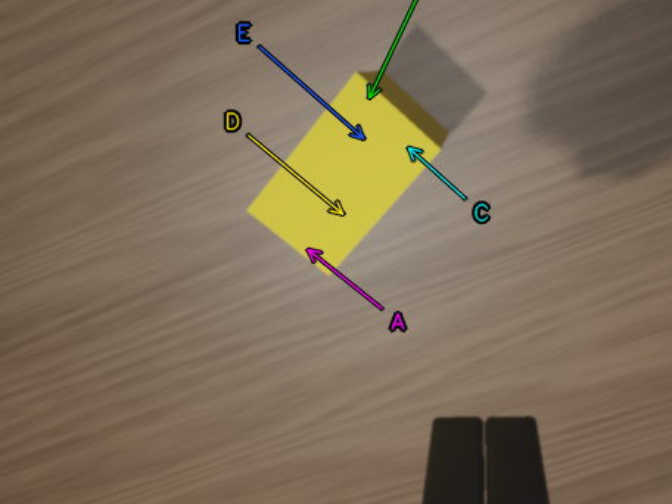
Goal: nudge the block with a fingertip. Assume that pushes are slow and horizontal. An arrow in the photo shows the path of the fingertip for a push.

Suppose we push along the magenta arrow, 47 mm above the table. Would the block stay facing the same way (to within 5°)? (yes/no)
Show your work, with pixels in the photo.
The push goes from (381, 308) to (308, 249).
In the photo, it goes mostly left.
The center of mass is at (357, 167). Projected to the push's height, it's at (345, 177).
The push's line passes below the center of mass.
Pushing left, below the center of mass, turns it clockwise.
Answer: no
